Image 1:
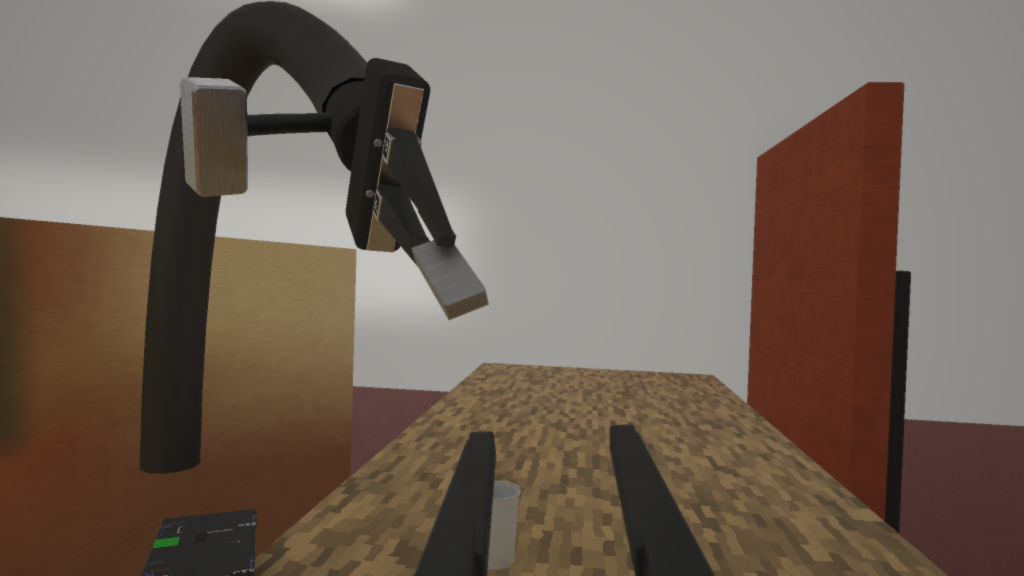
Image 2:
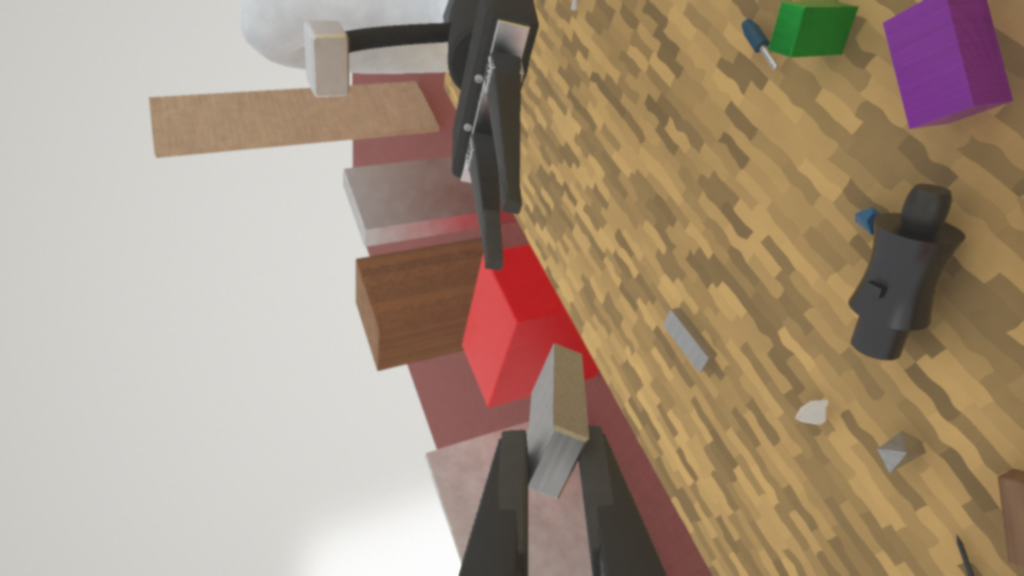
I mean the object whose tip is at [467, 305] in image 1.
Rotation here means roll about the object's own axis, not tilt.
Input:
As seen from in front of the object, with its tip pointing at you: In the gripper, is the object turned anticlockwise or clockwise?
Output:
Anticlockwise

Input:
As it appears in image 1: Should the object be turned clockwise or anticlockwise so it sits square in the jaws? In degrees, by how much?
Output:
26 degrees clockwise
